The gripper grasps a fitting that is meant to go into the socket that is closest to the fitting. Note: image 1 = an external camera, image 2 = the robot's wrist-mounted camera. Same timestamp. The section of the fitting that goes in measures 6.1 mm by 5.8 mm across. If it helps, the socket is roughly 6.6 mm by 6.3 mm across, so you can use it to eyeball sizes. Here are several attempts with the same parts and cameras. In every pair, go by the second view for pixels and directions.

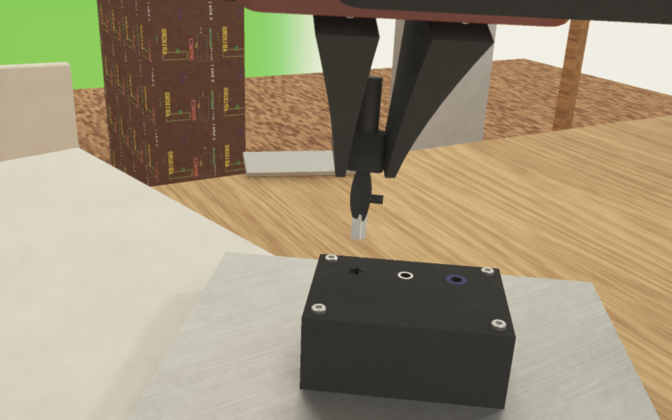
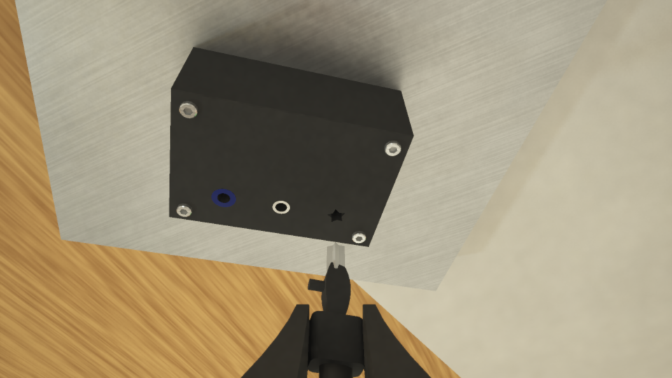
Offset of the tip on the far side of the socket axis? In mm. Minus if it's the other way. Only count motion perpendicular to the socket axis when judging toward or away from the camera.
2

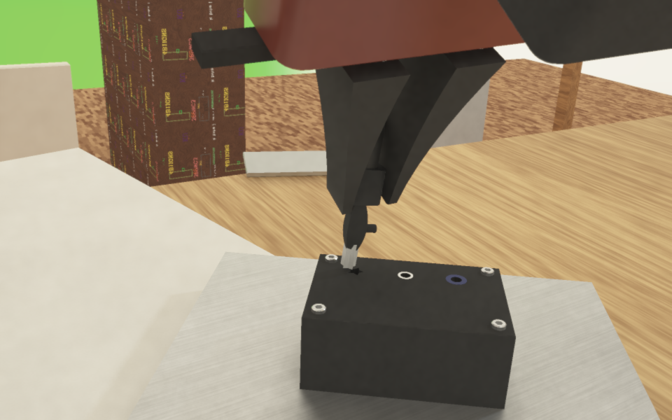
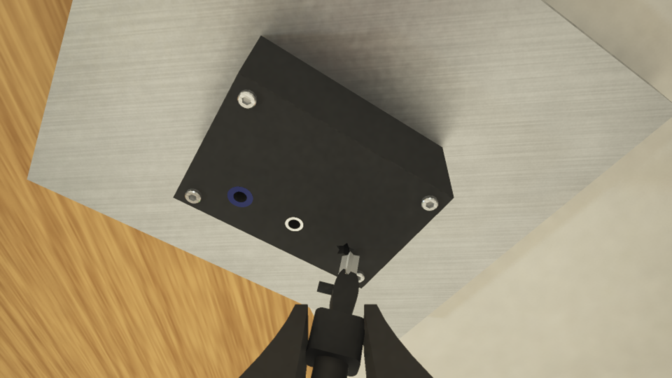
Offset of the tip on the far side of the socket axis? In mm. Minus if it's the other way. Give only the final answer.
2

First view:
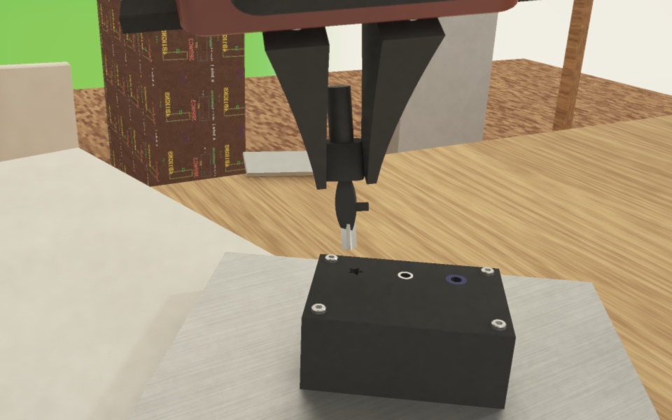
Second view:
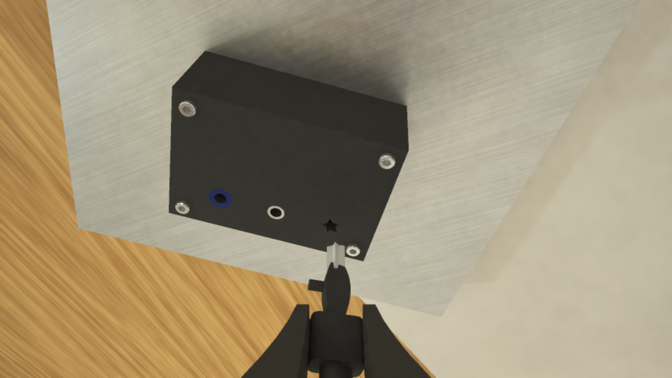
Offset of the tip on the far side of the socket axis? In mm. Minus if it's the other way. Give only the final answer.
0

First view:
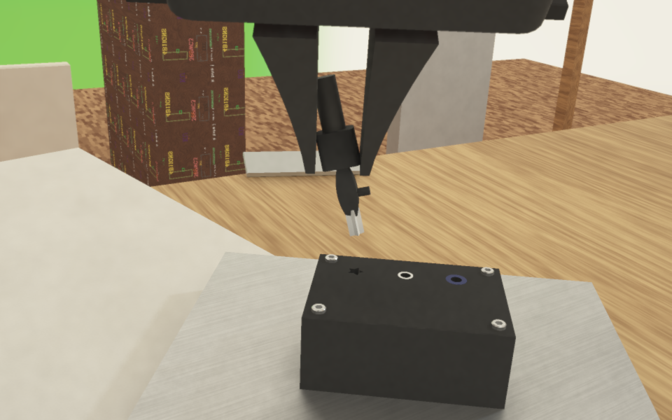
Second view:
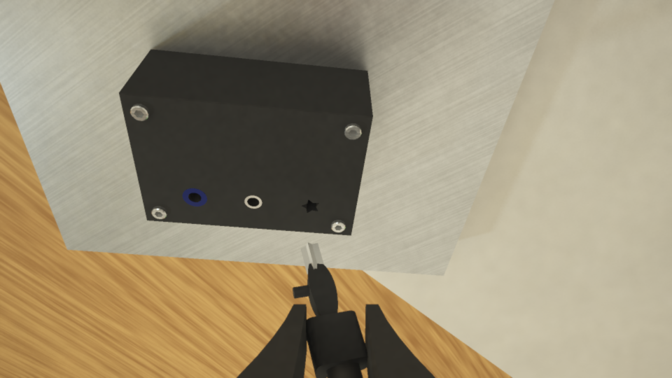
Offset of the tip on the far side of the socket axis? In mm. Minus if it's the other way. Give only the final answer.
6

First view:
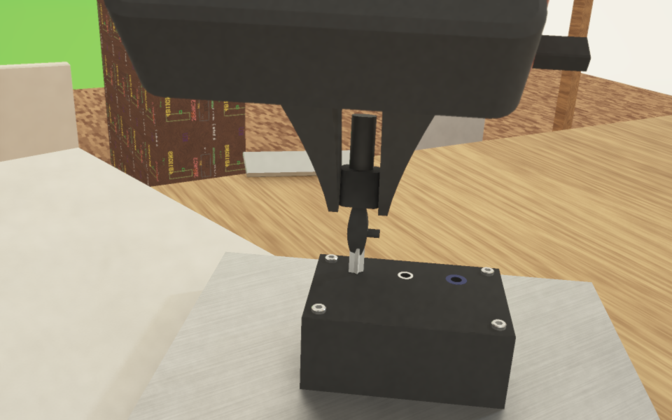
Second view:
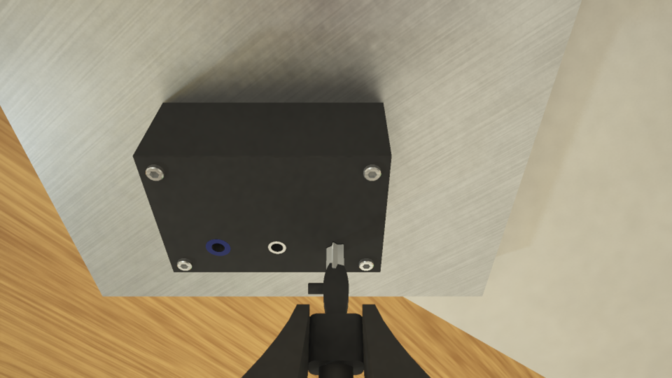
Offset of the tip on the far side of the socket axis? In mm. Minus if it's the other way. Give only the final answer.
0
